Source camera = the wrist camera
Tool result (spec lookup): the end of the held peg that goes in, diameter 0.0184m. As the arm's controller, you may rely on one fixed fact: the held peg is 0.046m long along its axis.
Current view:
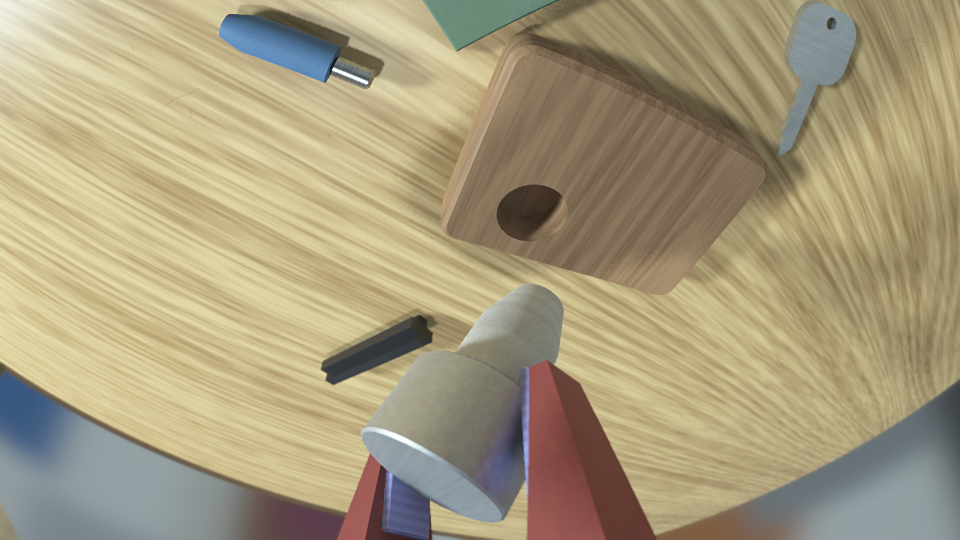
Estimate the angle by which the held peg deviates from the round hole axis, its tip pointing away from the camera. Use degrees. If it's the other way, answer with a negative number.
7

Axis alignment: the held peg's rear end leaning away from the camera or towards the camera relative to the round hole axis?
towards

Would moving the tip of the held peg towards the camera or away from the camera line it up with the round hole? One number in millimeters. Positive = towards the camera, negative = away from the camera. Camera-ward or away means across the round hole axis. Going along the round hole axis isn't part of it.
1.0

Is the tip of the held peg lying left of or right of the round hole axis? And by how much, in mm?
1.6 mm left

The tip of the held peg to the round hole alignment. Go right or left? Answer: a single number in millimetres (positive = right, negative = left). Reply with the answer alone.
1.6

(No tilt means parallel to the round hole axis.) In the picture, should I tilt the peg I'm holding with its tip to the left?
Yes

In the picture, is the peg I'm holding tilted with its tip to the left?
No

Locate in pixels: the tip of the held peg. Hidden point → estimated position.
(538, 304)

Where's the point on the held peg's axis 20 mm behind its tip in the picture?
(498, 371)

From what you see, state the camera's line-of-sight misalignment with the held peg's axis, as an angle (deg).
50

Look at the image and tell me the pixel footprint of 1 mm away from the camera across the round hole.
2.9

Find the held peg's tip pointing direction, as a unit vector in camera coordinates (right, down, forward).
[0.47, -0.61, 0.64]

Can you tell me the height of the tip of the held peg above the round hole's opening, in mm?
31.4

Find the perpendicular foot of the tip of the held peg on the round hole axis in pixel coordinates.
(545, 300)

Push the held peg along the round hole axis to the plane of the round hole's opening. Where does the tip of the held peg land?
(526, 218)

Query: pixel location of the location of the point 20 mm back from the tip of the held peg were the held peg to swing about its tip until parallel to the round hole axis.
(547, 381)

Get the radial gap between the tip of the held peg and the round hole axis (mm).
1.9
